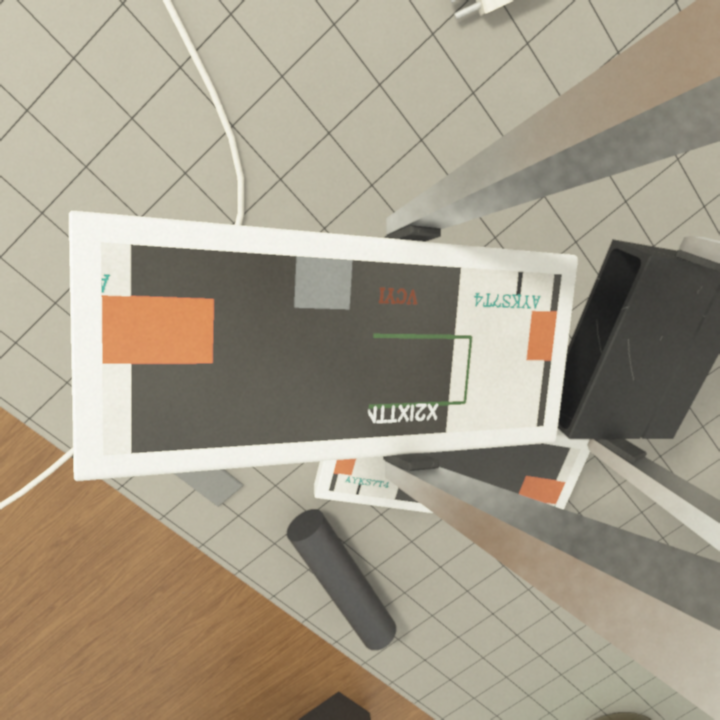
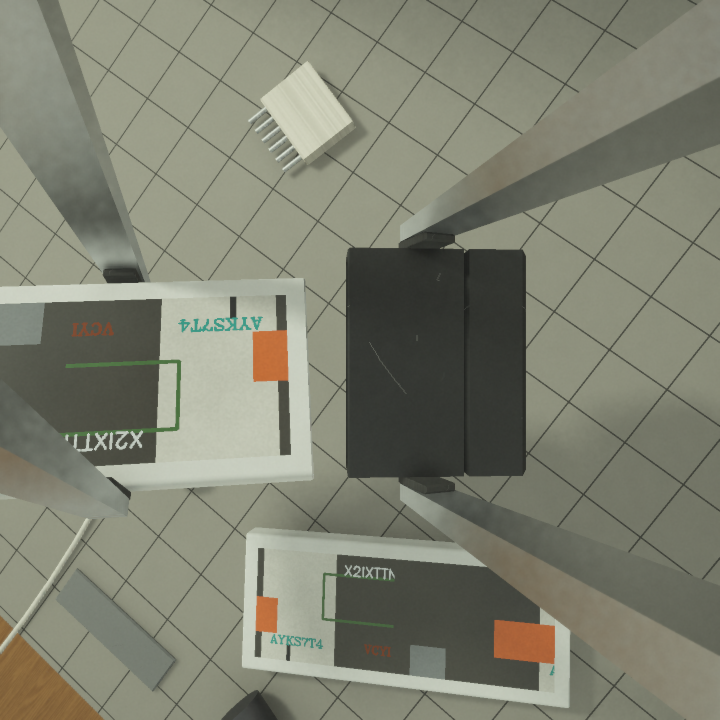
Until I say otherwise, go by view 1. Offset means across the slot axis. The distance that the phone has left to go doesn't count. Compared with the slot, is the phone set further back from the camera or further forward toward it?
Further back
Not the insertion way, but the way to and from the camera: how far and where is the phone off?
3 mm too far from the camera
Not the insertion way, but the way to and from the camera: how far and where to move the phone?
3 mm closer to the camera
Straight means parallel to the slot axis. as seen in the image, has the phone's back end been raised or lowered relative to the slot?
it's been lowered.
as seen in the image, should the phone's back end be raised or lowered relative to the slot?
it should be raised.
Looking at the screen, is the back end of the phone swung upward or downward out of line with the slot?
downward
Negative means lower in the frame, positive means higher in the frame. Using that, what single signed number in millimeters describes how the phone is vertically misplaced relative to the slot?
-2 mm
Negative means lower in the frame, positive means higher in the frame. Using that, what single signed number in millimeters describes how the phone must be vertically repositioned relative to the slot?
+2 mm
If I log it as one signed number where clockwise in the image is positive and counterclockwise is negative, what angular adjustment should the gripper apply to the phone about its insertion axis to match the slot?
18°
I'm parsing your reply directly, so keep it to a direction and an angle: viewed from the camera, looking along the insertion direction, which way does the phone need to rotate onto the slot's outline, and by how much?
clockwise 18°
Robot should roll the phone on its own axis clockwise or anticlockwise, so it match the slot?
clockwise
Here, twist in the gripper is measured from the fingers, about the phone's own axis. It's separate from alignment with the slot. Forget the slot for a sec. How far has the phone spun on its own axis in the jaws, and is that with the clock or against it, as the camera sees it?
9 degrees with the clock
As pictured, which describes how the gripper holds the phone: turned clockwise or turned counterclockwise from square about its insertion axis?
It's held turned clockwise from square.
